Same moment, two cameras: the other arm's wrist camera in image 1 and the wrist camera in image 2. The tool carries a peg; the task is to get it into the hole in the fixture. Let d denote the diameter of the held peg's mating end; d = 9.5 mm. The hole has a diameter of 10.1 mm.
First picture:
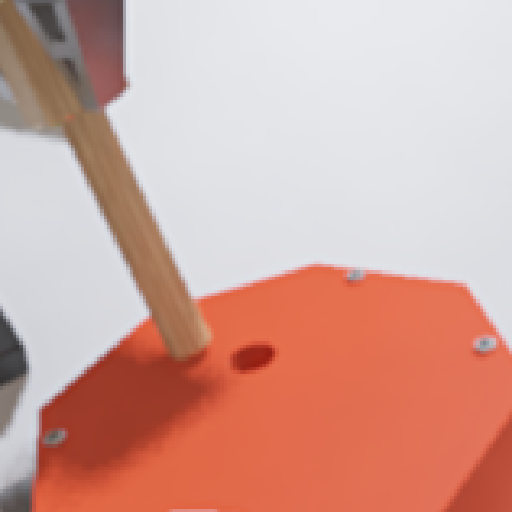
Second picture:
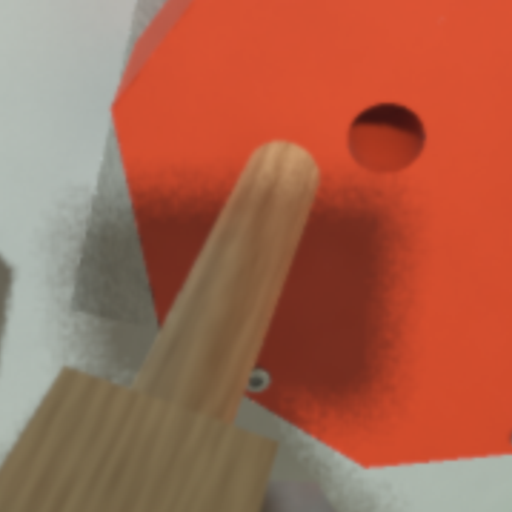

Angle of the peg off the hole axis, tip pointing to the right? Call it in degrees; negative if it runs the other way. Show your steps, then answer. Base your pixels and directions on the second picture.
Tip at (284, 170)
50 mm back along its center line: (167, 439)
If it were straight, that would be at (286, 448)
The difference has a component of 117.8 px to the left
At about 11.86 px/mm, that's 117.8 / 11.86 = 9.9 mm
Its back end leans asin(9.9 / 50) = 11° that way, so its tip points to the right
Final answer: 11
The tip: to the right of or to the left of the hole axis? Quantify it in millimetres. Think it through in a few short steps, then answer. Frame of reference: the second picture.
Tip at (284, 170), hole at (386, 138)
Gap along the axis ≈ 0.9 mm
Pushed straight in, it lands at (284, 167)
Its miss has a component of 104.1 px to the left
Scale that way ≈ 7.8 px/mm
Offset = 104.1 / 7.8 = 13.3 mm
Final answer: 13.3 mm left
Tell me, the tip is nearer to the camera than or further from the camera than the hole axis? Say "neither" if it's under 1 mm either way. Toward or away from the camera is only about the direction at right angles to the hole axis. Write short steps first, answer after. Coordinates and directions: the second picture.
The second picture: tip at (284, 170), hole at (386, 138)
The first picture: tip at (192, 349), hole at (251, 357)
Let g be the gap along the axis, d the offset away from the second picture's camera, and s the offset to the right in the second picture
s ≈ -13.4 mm
In the second picture it looks 1.3 mm out along the axis: 0.44 g + 0.89 d + 0.11 s = 1.3
In the first picture it looks 5.0 mm out along the axis: 0.84 g - 0.38 d - 0.4 s = 5.0
Solving: g = 0.8 mm, d = 2.7 mm
Final answer: Further
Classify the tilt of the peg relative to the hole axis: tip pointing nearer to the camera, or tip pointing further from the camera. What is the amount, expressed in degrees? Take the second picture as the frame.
1° further
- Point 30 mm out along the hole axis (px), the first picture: (211, 227)
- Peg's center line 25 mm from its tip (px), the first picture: (141, 243)
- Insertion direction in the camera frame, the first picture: [0.26, 0.89, 0.38]
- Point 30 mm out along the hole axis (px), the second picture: (414, 268)
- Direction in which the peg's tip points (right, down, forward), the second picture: [0.20, -0.43, 0.88]
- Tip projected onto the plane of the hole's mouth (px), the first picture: (193, 353)
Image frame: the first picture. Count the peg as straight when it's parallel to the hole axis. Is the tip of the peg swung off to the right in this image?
Yes.
